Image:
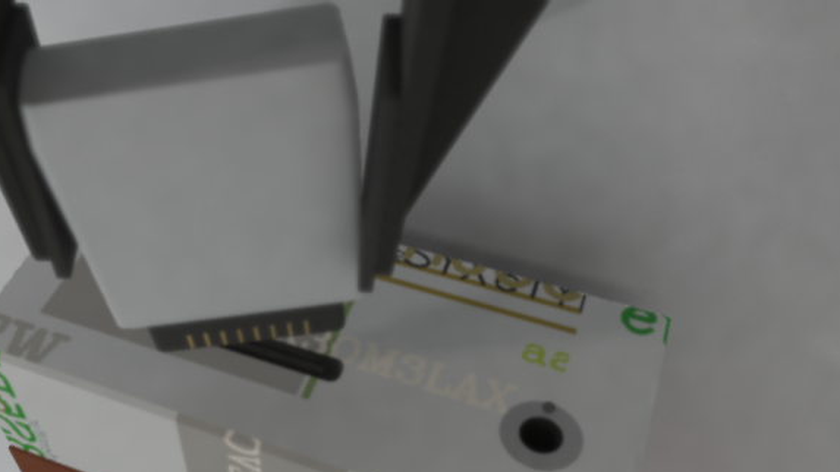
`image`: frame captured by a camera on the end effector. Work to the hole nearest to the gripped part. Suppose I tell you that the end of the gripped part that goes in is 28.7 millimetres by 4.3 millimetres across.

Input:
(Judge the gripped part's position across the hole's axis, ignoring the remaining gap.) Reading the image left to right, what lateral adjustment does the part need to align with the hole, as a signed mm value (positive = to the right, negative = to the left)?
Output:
+1.2 mm
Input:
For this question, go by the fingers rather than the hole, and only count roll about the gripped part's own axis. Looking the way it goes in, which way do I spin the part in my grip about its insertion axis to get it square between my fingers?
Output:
Clockwise
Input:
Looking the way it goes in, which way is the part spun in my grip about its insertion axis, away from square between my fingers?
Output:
Counterclockwise
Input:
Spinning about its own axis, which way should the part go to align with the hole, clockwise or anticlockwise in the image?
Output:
It should go clockwise.
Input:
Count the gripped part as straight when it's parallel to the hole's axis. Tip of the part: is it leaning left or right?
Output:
Right.
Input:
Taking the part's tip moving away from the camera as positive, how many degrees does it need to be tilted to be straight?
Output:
-5°
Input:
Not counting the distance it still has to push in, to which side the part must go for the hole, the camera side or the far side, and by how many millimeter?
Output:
To the far side, 5.9 mm.
